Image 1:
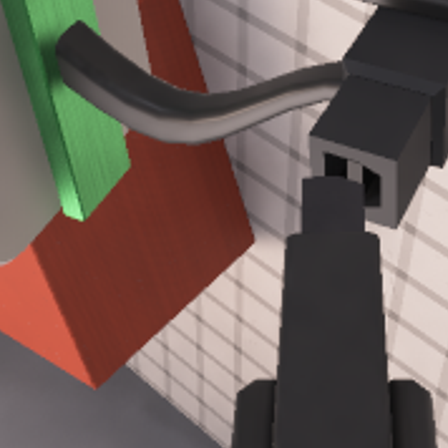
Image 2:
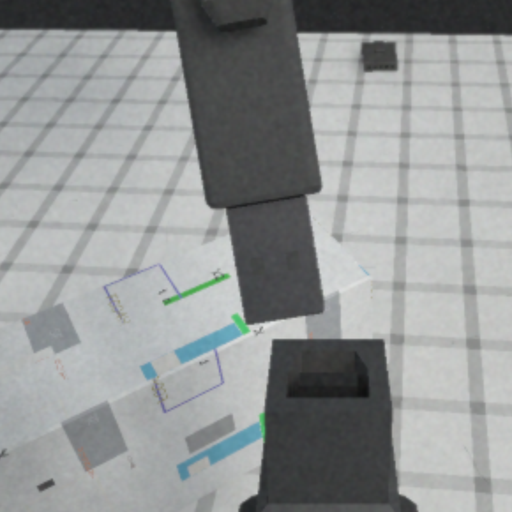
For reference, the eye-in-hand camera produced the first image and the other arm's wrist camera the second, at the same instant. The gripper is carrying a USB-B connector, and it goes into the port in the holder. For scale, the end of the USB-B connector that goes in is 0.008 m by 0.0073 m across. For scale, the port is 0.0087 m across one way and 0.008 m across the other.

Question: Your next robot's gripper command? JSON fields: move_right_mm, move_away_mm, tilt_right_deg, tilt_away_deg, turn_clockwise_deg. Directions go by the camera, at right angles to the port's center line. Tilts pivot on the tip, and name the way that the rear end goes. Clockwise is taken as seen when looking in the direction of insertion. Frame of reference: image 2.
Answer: {"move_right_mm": 4.2, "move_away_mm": -0.9, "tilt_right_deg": 9, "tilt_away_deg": -25, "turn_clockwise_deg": 2}
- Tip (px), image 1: (333, 201)
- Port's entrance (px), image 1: (352, 183)
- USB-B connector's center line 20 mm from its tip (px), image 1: (333, 322)
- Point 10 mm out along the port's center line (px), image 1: (320, 238)
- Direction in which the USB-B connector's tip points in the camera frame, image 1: [0.00, -0.46, 0.89]
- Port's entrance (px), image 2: (328, 373)
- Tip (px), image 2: (287, 313)
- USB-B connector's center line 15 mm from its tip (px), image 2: (263, 172)
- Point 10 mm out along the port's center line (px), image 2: (328, 295)
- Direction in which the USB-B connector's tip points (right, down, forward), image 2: [0.16, 0.99, 0.05]
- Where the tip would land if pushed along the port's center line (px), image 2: (289, 368)
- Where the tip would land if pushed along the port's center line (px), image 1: (357, 162)
